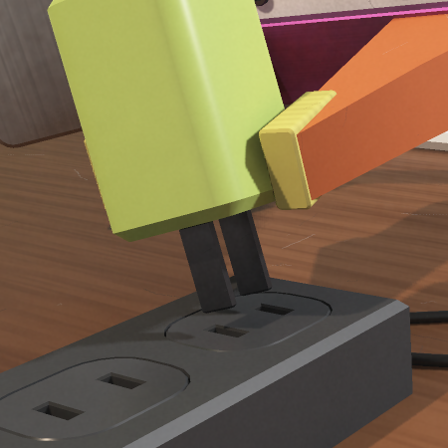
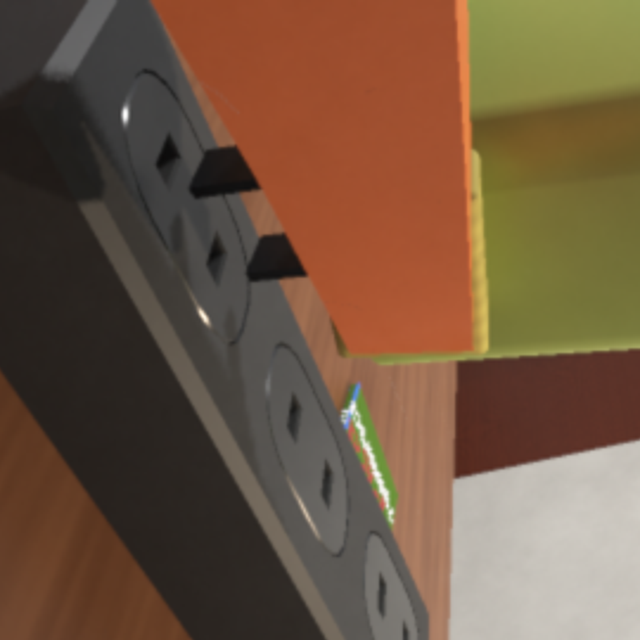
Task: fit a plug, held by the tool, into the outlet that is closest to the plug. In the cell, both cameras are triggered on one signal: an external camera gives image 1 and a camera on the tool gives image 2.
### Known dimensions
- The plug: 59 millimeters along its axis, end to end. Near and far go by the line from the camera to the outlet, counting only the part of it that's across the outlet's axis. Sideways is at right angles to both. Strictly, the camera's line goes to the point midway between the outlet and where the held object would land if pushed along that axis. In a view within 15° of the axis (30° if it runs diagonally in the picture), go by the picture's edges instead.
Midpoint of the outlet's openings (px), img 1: [249, 319]
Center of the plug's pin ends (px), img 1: [239, 301]
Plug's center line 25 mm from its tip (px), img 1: [200, 166]
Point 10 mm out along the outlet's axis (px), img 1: [245, 266]
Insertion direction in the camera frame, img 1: [0.04, 0.97, 0.26]
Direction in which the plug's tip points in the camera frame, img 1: [0.27, 0.96, 0.07]
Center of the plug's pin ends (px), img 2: [226, 218]
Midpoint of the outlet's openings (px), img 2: [193, 212]
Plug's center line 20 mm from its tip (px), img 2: [380, 198]
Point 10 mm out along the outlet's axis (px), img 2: [274, 191]
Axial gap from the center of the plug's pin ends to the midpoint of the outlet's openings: 4 mm
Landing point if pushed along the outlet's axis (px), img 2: [196, 226]
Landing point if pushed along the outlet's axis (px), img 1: [240, 320]
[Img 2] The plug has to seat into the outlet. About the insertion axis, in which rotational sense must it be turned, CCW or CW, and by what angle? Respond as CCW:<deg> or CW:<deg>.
CW:11
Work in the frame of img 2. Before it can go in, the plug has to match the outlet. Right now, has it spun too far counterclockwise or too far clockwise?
counterclockwise
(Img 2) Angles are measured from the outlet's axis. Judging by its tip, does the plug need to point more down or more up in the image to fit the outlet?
down
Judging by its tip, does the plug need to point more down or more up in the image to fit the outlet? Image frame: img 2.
down
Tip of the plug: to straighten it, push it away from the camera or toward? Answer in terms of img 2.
Toward
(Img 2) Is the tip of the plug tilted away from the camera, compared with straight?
Yes
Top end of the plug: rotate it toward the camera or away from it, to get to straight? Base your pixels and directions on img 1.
Toward
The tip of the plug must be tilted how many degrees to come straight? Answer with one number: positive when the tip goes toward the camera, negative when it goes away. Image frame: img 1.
-12°
